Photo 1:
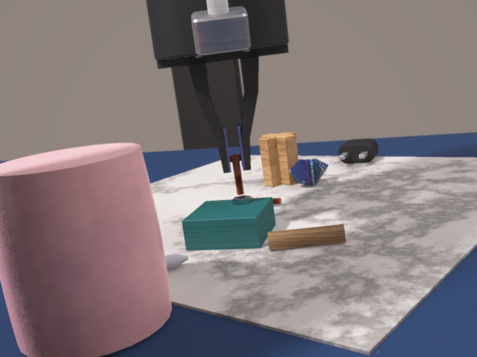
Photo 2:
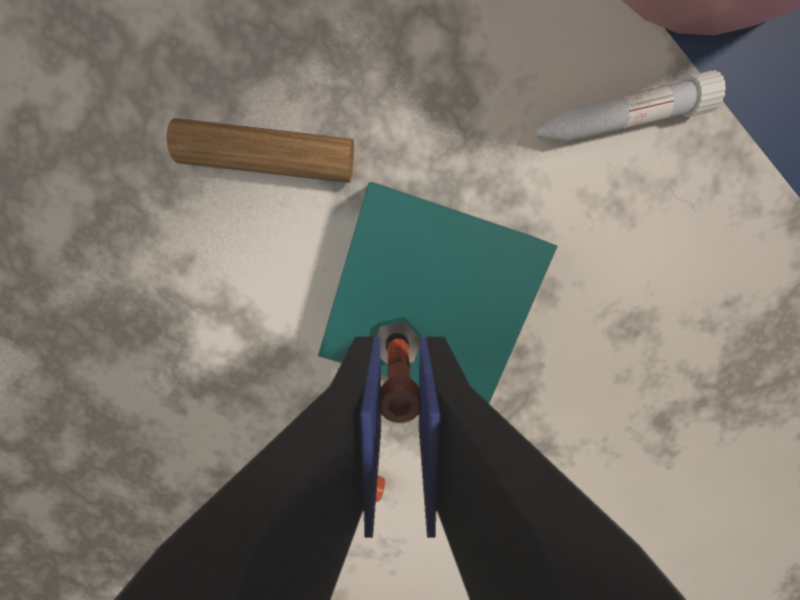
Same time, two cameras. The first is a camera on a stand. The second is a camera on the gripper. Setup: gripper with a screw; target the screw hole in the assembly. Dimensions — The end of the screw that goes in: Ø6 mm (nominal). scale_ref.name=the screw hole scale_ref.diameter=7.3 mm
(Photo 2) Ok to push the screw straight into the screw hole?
Yes. It's lined up and straight, so push it straight in.

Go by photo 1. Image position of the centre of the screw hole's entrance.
(241, 197)

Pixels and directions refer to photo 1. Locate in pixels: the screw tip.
(240, 194)

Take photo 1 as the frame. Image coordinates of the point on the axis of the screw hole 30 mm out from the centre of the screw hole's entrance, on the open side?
(236, 160)

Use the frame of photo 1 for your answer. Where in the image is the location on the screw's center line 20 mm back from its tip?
(237, 169)

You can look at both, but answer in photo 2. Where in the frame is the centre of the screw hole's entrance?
(396, 344)

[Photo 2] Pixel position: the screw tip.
(397, 348)

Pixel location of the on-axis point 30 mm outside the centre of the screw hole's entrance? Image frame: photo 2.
(397, 395)

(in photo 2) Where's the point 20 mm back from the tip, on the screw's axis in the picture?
(399, 380)

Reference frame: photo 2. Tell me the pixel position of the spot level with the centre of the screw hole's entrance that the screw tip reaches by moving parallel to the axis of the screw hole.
(397, 344)

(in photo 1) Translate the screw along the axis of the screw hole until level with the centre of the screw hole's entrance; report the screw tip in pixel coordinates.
(241, 197)
